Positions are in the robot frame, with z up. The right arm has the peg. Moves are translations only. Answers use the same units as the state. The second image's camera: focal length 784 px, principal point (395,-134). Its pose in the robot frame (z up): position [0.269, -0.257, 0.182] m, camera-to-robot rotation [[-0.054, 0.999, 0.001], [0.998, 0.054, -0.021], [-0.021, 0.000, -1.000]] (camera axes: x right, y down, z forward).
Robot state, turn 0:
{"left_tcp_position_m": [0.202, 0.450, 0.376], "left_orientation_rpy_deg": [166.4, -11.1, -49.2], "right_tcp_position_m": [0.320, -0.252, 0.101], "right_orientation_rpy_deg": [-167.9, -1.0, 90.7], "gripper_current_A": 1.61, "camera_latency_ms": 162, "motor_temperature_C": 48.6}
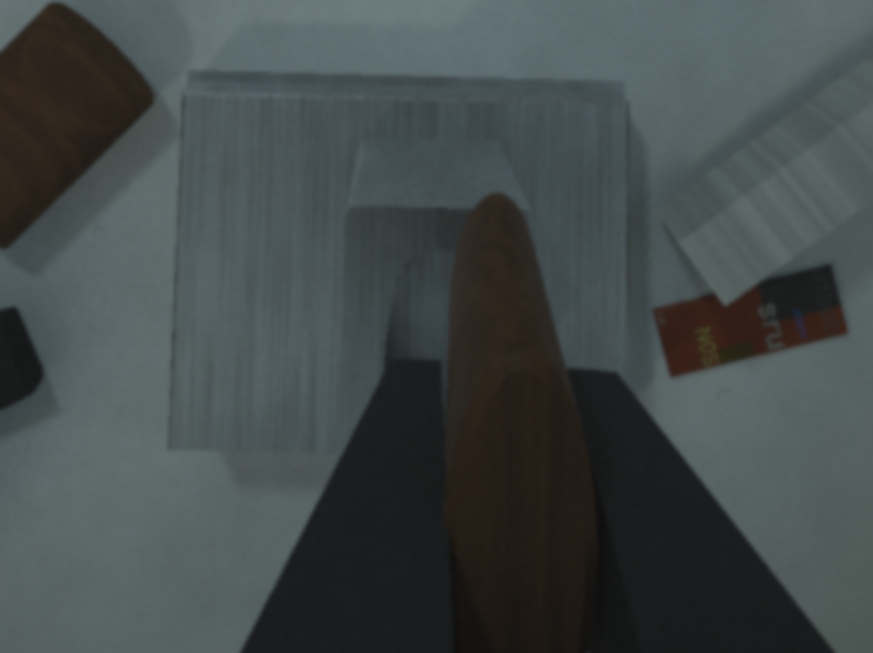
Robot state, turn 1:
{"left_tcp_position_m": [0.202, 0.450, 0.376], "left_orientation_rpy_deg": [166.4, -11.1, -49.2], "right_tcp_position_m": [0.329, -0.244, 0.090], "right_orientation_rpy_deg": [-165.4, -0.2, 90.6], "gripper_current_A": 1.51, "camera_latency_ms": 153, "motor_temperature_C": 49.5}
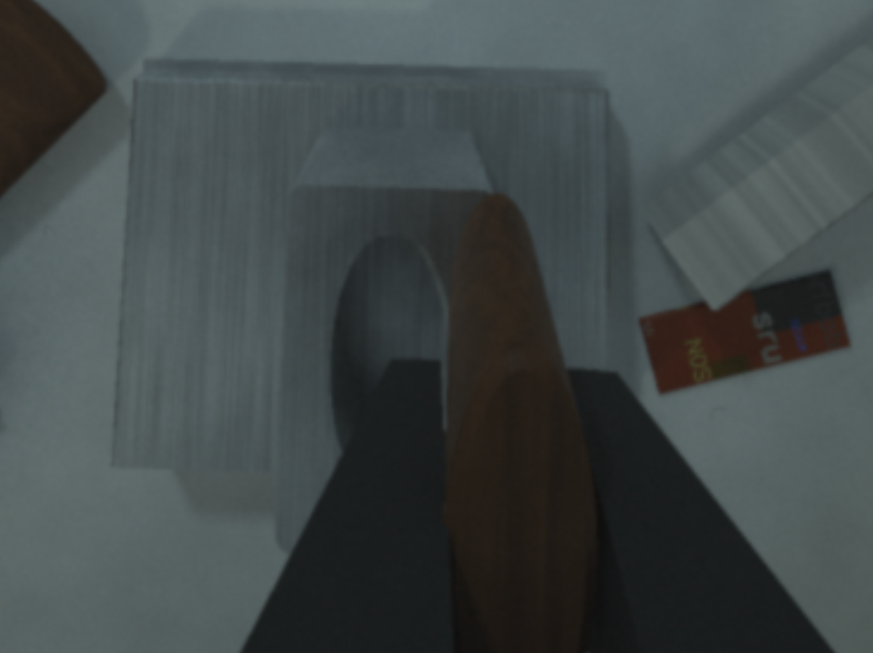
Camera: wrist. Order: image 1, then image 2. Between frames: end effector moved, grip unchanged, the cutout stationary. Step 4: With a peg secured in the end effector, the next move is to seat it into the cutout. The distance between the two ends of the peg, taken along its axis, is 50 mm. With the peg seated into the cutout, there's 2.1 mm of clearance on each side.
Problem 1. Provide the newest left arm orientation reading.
[166.4, -11.1, -49.2]
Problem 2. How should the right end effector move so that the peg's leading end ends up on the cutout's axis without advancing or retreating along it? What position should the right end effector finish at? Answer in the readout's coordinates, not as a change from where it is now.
[0.339, -0.259, 0.091]
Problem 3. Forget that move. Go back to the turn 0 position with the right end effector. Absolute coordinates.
[0.320, -0.252, 0.101]
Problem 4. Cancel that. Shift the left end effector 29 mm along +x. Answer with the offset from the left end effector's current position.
[0.029, 0.000, 0.000]
